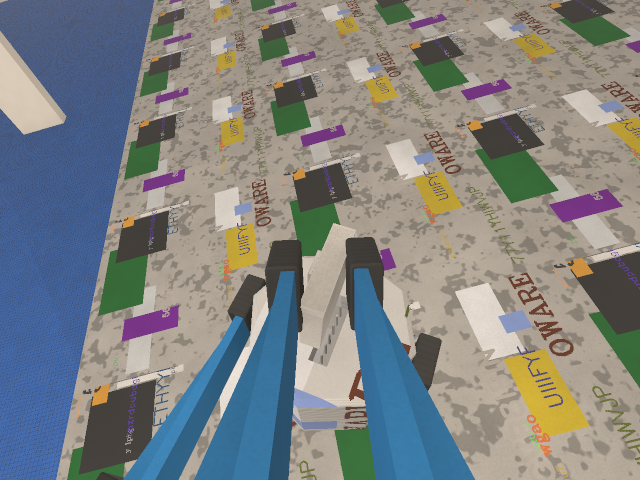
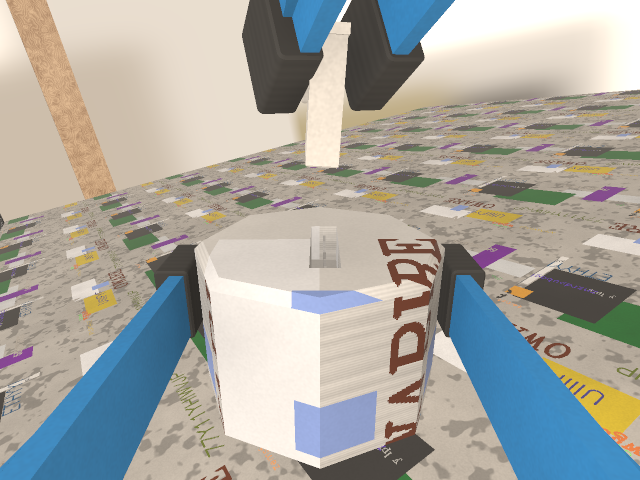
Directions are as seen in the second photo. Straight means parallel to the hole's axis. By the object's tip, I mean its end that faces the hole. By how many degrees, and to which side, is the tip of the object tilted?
4° to the left

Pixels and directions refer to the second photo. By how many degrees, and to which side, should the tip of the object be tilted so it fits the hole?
4° to the right

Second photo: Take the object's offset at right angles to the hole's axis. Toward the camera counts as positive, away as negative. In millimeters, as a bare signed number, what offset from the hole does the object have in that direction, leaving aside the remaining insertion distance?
3

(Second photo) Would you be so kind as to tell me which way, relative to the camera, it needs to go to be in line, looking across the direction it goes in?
Away from the camera

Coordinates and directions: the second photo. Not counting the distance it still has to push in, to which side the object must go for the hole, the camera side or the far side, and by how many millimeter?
To the far side, 3 mm.

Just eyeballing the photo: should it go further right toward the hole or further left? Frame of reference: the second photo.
It should go further right.

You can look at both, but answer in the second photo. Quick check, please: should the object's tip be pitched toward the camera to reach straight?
No
